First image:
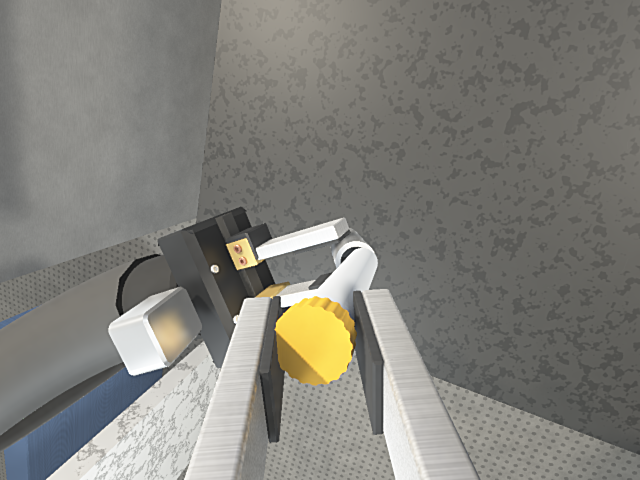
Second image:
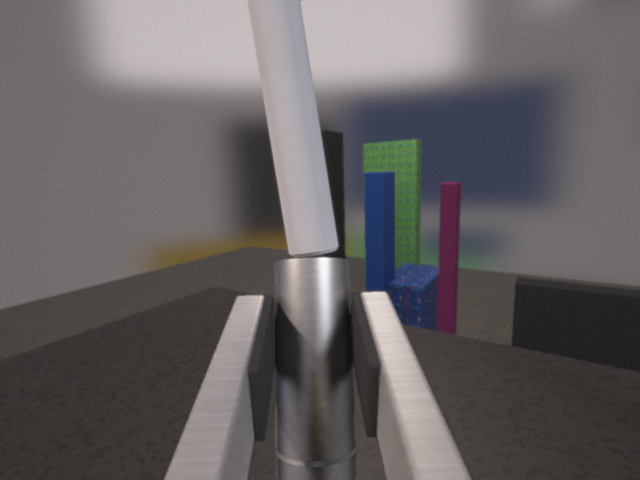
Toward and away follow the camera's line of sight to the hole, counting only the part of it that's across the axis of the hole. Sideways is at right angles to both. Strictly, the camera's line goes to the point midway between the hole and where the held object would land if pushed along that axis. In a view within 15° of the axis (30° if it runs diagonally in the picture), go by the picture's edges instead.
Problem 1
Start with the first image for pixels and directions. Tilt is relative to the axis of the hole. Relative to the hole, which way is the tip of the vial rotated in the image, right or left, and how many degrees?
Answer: Right, 11.1 degrees

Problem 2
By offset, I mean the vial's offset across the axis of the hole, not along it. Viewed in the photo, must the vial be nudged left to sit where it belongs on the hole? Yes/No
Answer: Yes

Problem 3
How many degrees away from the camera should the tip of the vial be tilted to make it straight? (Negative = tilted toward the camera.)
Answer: -10.2°
